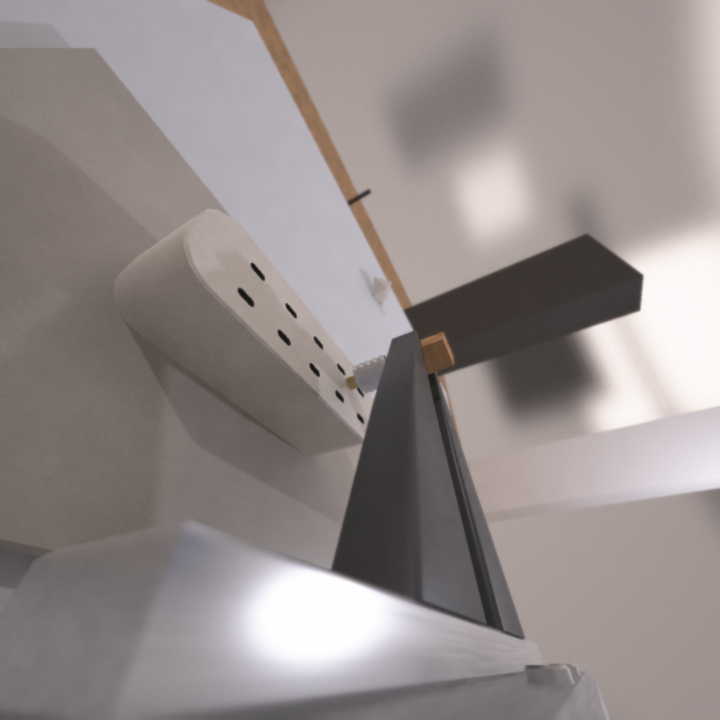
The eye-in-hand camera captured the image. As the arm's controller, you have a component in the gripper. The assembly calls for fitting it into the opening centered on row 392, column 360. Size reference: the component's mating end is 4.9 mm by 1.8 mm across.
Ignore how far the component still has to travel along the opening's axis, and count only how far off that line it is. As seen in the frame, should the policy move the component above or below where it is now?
Below
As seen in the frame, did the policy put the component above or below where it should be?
Above
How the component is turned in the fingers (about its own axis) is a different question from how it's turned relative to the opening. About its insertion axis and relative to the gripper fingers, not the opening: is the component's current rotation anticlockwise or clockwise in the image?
clockwise
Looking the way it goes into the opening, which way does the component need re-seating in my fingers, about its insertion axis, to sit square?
Counterclockwise
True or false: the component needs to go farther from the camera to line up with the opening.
True
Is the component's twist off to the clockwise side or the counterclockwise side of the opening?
clockwise
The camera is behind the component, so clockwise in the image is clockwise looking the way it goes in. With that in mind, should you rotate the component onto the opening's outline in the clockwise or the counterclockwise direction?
Rotate it in the counterclockwise direction.
